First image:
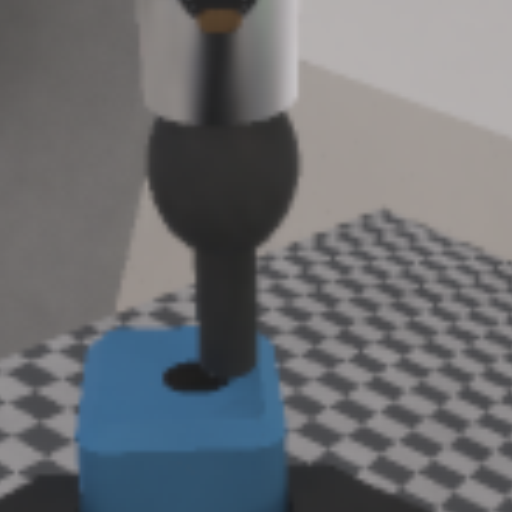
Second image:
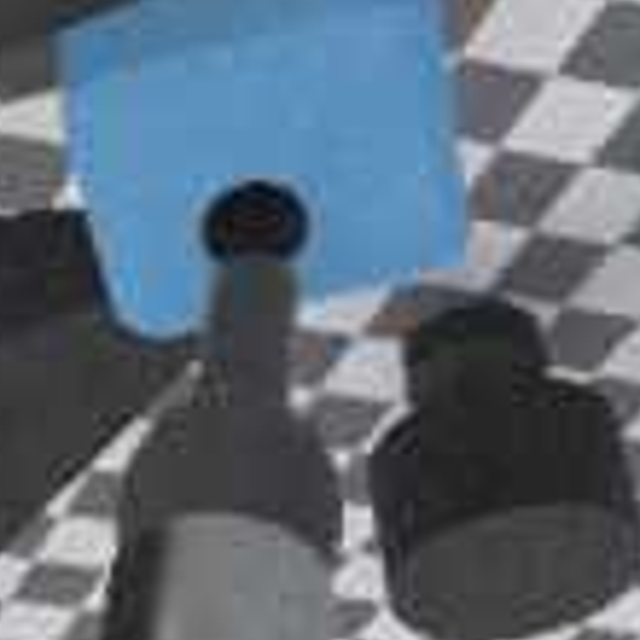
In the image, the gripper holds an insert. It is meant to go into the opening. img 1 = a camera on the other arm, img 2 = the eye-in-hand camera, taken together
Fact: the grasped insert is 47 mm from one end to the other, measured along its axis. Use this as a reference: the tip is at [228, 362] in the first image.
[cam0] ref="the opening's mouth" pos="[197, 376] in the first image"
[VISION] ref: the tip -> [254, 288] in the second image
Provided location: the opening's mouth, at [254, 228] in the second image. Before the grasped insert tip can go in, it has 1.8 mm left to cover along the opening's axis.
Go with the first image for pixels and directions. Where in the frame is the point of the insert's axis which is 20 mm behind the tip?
[222, 171]
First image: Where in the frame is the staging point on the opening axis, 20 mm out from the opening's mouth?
[190, 178]
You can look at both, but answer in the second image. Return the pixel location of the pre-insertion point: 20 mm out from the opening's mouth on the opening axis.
[276, 443]
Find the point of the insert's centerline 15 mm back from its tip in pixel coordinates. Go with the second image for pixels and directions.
[236, 451]
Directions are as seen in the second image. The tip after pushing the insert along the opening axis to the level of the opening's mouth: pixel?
[253, 270]
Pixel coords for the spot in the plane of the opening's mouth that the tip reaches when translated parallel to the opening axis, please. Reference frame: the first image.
[228, 379]
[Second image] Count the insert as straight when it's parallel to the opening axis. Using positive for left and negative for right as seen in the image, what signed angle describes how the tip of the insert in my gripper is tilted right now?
-7°
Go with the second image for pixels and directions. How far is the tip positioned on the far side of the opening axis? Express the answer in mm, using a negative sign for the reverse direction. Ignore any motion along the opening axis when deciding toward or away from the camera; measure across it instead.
3.1
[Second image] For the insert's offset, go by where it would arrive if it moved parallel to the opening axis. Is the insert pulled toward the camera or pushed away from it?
pushed
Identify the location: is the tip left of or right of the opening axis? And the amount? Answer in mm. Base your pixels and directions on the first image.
3.0 mm right
